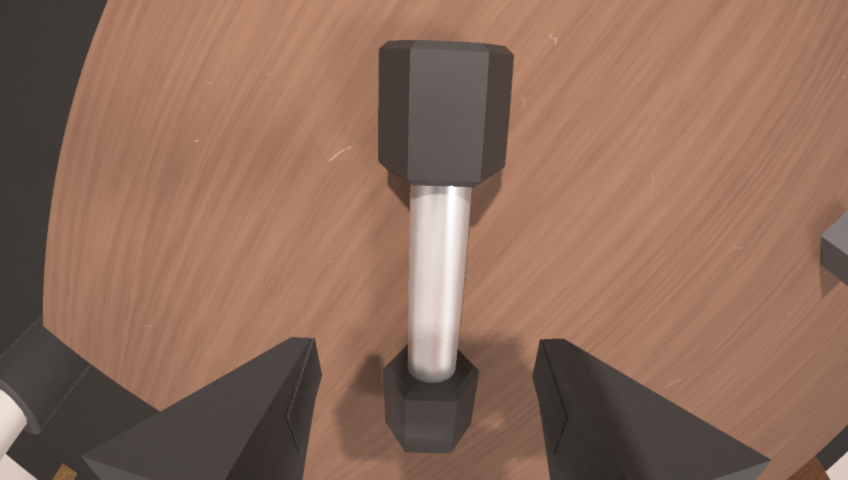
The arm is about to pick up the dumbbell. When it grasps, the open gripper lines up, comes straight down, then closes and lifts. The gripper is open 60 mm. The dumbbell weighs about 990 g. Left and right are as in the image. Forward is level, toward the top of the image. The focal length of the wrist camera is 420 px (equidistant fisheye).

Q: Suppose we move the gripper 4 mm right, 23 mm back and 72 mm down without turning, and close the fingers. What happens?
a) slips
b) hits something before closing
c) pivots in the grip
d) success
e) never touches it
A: d

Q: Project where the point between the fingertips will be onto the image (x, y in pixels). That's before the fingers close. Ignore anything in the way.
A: (437, 288)
